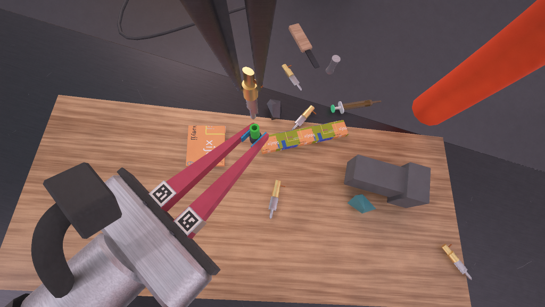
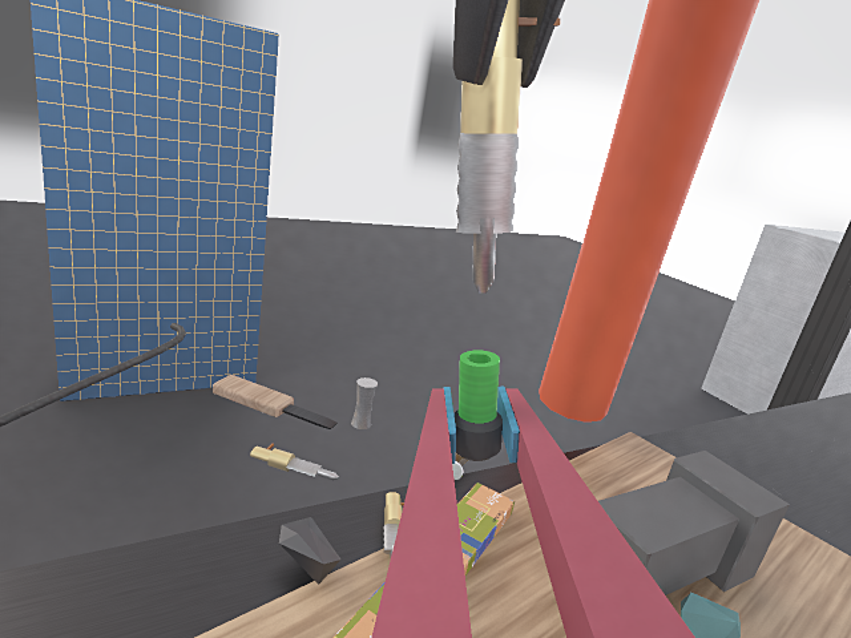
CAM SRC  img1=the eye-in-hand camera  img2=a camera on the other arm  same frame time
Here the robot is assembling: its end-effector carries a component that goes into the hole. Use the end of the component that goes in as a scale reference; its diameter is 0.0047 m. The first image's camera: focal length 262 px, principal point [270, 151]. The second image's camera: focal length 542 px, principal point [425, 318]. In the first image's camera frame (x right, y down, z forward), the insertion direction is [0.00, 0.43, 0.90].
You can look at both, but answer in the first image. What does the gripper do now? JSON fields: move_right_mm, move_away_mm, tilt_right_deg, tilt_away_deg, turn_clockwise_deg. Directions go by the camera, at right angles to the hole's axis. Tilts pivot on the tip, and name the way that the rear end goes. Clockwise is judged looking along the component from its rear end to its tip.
{"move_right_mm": 0.0, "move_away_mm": 0.0, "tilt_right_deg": 0, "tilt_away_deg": 0, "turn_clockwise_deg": 0}
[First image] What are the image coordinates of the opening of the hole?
[254, 127]
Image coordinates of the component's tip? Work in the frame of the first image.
[253, 118]
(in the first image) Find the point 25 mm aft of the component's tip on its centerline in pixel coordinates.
[251, 100]
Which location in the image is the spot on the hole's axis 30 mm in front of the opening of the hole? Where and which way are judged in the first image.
[252, 108]
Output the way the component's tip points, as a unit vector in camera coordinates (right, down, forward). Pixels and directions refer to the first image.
[0.00, 0.43, 0.90]
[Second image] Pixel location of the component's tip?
[482, 292]
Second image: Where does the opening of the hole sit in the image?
[479, 358]
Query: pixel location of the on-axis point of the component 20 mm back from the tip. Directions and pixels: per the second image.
[486, 196]
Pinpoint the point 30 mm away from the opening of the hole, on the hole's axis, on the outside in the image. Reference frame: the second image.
[485, 223]
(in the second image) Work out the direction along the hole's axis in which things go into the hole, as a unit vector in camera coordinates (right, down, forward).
[0.00, 0.94, 0.35]
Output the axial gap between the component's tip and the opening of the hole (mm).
15.5
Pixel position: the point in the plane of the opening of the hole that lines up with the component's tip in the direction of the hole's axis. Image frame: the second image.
[479, 358]
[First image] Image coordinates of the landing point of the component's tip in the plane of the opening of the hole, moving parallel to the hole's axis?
[254, 127]
